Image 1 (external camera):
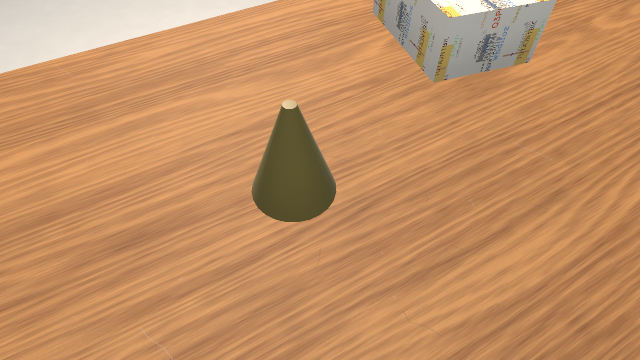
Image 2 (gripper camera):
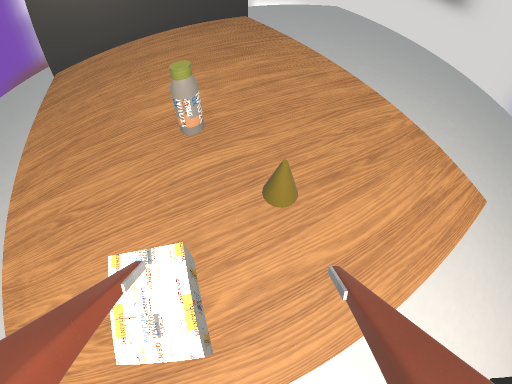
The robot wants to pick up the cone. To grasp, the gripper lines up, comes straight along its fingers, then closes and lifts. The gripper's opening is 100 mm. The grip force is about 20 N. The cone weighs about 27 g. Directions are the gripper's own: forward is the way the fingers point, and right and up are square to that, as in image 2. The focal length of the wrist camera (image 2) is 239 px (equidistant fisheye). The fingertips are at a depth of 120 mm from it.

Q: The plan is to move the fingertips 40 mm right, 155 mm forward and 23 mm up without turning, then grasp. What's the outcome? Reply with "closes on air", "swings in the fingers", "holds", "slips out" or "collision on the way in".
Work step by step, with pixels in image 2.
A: Open fingertips: [236, 184] and [323, 185]
Their height above the table: 18 mm
Way in: clear.
The fingers overlap it by 15 mm from their tips.
Width at the pads: 30 mm
Once gripped, the pads press on it about 25° from head-on.
Weight: about 27 g
Center of mass: [281, 184]
The pads can hold that.
Answer: holds
